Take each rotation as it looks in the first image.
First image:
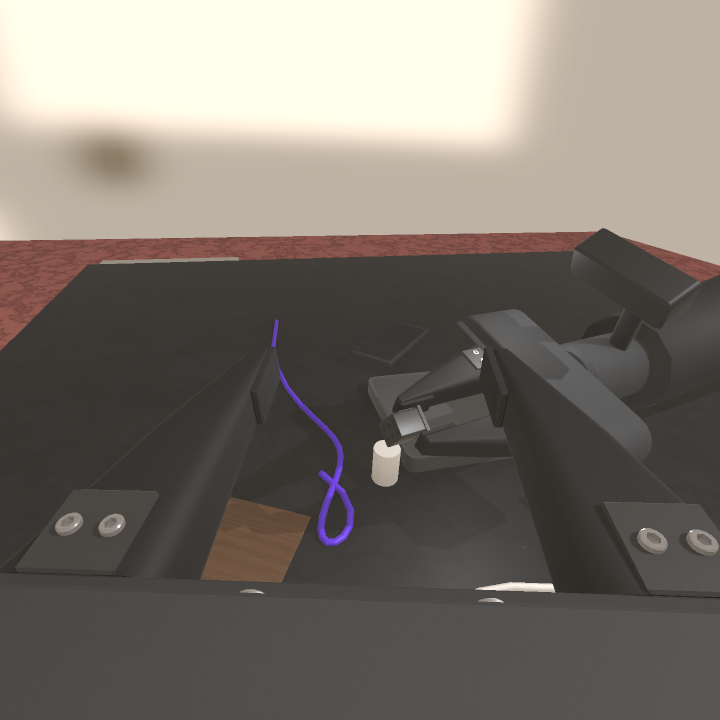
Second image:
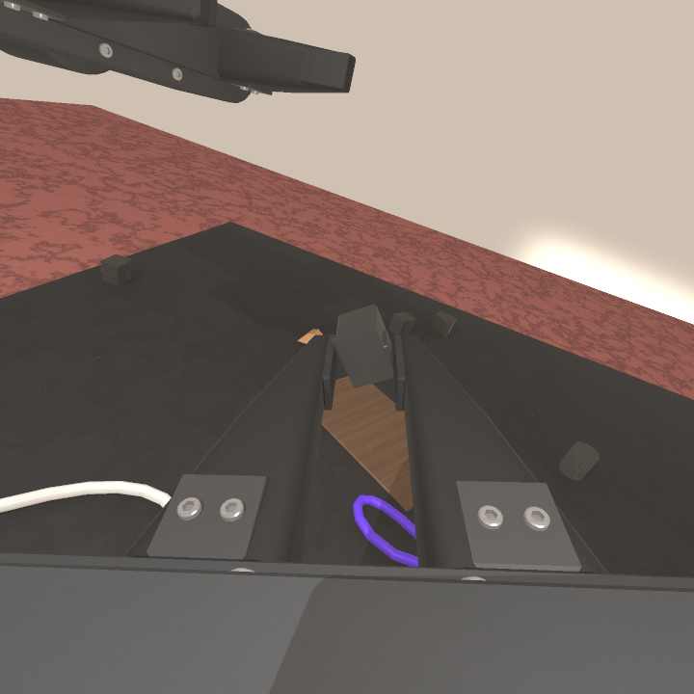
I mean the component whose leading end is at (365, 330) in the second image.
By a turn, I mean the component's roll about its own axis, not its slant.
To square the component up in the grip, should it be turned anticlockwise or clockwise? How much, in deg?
Anticlockwise, 20°
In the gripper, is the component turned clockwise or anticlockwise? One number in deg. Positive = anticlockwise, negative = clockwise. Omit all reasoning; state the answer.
-20
